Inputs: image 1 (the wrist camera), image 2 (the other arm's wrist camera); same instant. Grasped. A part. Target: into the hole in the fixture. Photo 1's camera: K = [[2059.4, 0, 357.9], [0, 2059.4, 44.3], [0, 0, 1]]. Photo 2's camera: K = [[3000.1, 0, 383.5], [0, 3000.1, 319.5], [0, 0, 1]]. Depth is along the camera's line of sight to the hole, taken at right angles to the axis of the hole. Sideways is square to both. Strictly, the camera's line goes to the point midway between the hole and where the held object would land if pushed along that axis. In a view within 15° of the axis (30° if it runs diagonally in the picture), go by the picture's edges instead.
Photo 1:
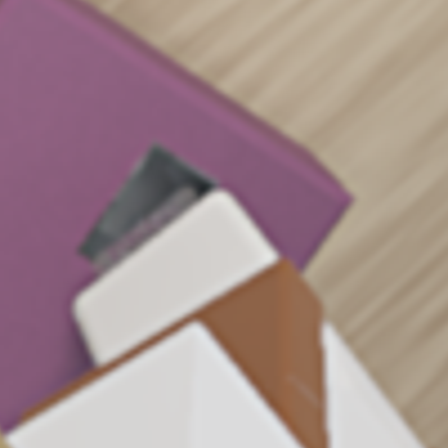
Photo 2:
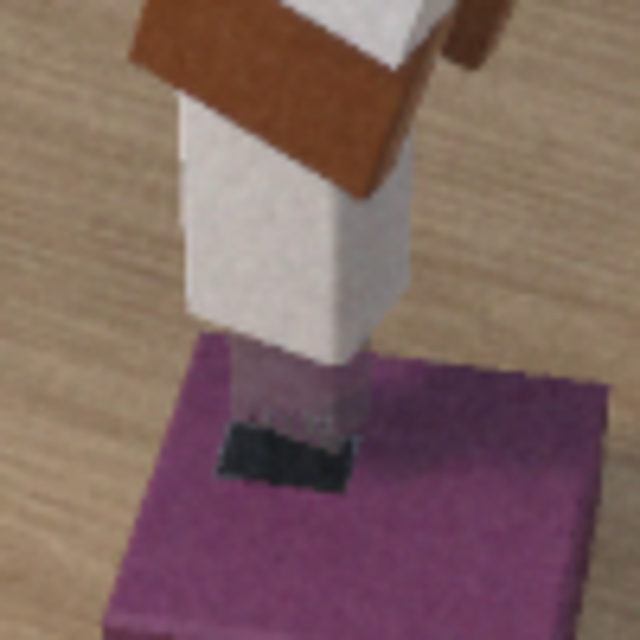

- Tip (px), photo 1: [159, 248]
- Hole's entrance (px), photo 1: [148, 217]
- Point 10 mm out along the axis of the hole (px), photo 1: [168, 250]
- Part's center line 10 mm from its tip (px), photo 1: [180, 284]
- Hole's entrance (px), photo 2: [287, 456]
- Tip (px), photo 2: [300, 415]
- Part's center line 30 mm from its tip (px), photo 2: [297, 172]
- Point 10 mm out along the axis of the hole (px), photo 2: [285, 381]
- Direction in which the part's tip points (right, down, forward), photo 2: [-0.01, 0.74, 0.67]
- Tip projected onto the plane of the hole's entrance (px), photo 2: [301, 450]
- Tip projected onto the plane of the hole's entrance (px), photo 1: [150, 233]
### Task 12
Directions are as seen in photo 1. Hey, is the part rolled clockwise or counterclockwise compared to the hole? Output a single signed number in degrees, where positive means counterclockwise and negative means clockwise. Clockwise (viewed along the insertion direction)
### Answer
-18
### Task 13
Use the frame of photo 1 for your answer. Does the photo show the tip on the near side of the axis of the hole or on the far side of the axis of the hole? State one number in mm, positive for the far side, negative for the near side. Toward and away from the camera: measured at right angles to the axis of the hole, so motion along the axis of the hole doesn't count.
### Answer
1.5
